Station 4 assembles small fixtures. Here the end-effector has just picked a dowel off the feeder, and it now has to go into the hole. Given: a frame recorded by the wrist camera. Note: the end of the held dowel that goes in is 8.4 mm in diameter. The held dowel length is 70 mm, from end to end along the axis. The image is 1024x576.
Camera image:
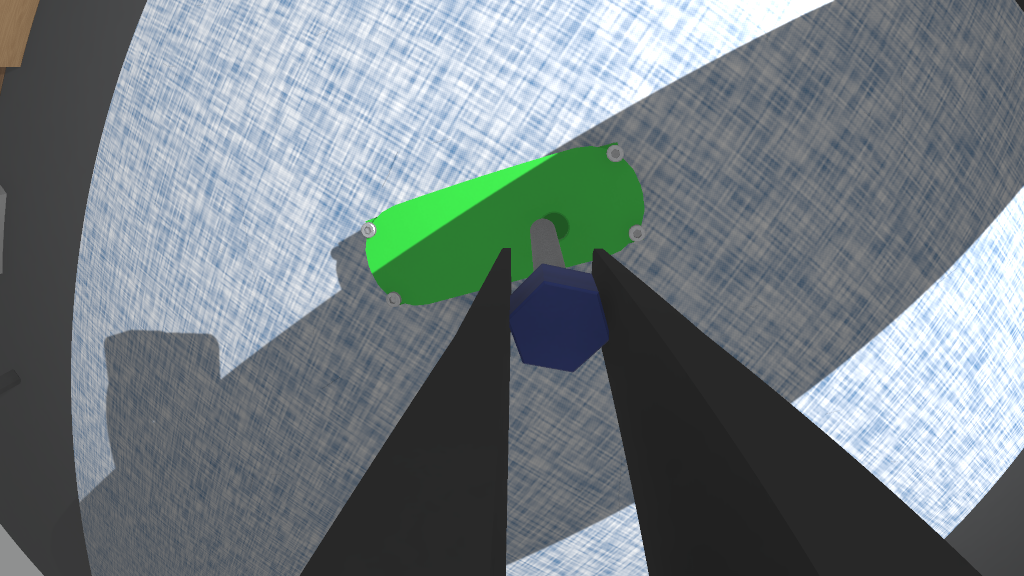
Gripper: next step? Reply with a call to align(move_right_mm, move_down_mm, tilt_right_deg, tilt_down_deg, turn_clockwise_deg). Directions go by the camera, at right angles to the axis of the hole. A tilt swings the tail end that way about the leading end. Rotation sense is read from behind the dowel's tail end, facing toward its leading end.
align(3.2, 0.0, -8, -6, 0)
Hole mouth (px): (554, 227)
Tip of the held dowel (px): (542, 230)
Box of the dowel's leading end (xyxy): [530, 218, 555, 242]
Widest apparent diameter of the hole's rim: 29 px
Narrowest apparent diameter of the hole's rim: 28 px
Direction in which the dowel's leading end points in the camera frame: [0.01, -0.39, 0.92]
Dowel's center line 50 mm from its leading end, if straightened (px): (523, 267)
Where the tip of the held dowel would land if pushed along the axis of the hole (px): (544, 227)
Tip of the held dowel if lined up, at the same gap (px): (552, 231)
